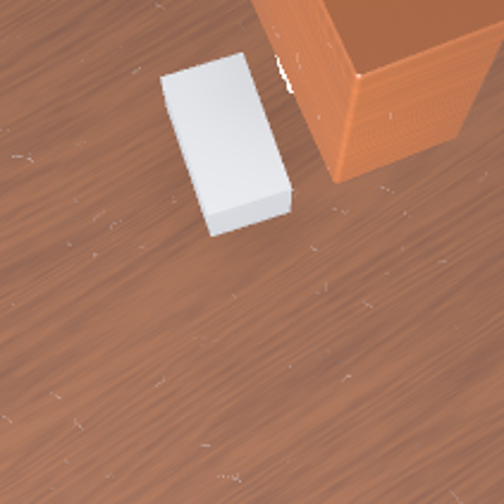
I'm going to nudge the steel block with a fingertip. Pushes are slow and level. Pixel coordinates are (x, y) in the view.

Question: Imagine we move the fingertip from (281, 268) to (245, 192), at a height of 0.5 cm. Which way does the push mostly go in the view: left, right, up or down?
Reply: up

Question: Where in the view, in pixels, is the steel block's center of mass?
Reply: (226, 146)

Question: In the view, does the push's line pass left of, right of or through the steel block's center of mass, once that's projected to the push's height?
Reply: Through it

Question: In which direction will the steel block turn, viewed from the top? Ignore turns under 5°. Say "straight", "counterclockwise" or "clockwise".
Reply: straight
